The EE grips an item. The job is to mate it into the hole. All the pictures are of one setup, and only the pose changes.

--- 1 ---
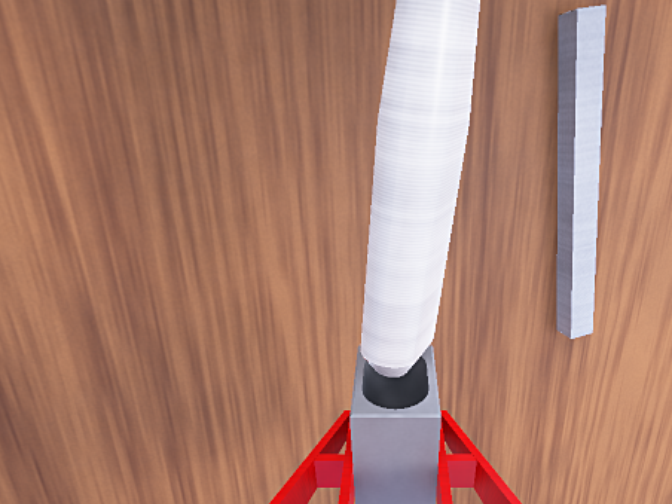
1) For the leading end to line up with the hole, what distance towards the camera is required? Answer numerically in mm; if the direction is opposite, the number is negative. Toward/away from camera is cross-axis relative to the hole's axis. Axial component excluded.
2.0
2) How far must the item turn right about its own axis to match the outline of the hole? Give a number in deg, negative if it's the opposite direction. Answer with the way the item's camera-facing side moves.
24
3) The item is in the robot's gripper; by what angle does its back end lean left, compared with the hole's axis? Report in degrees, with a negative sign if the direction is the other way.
-6
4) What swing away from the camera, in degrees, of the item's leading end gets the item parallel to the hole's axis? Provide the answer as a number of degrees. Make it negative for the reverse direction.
0
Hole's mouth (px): (395, 376)
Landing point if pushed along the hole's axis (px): (395, 369)

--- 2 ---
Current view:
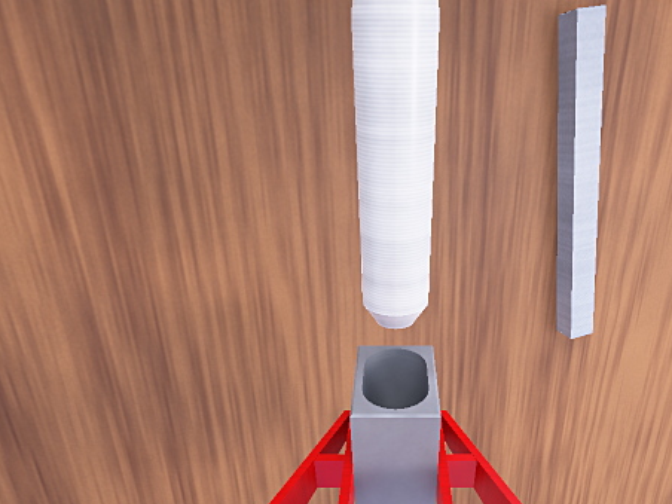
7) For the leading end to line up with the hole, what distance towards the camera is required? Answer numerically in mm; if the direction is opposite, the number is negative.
0.0
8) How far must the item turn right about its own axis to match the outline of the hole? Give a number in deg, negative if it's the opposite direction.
0
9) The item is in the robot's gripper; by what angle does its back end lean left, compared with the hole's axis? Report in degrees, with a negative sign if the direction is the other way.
0
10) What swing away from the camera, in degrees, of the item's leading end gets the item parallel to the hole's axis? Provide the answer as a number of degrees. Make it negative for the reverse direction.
0
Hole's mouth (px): (395, 376)
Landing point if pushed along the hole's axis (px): (395, 376)

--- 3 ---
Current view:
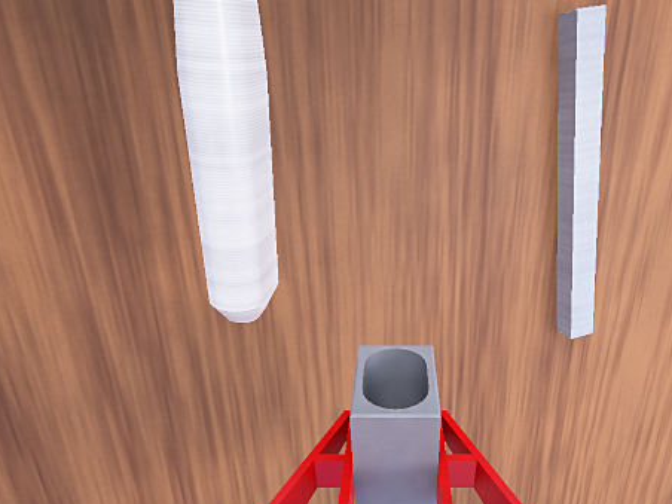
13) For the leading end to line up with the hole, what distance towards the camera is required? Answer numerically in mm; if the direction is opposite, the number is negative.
16.4
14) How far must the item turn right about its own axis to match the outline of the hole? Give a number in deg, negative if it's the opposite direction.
6
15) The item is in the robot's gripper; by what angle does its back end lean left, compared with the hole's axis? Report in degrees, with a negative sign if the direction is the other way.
-4
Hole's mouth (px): (395, 376)
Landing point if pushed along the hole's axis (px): (252, 340)

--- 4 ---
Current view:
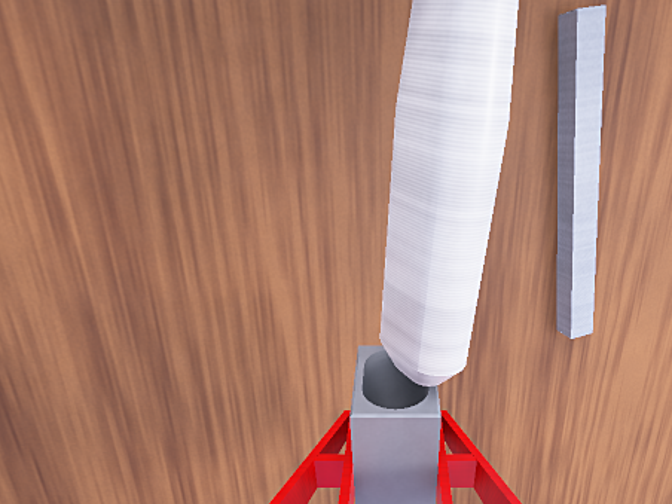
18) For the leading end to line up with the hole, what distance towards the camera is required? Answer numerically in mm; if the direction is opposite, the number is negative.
-2.2
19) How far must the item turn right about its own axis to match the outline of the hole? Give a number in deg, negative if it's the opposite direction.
-36
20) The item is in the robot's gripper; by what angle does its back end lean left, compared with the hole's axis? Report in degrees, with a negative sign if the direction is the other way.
-4
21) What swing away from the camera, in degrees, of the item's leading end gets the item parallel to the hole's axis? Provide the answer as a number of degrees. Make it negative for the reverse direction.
2
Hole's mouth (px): (395, 376)
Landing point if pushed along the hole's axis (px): (418, 384)

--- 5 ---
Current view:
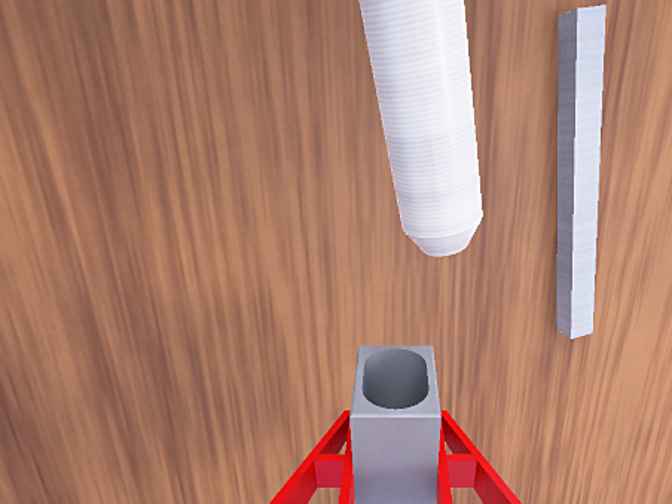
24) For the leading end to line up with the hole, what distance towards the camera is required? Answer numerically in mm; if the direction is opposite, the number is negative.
-6.8
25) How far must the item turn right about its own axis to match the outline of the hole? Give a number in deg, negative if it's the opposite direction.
0
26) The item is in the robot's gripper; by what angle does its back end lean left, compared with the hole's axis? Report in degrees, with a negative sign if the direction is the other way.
10
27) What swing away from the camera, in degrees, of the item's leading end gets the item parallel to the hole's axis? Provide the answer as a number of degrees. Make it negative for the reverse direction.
-4
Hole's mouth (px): (395, 376)
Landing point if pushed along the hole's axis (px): (434, 402)
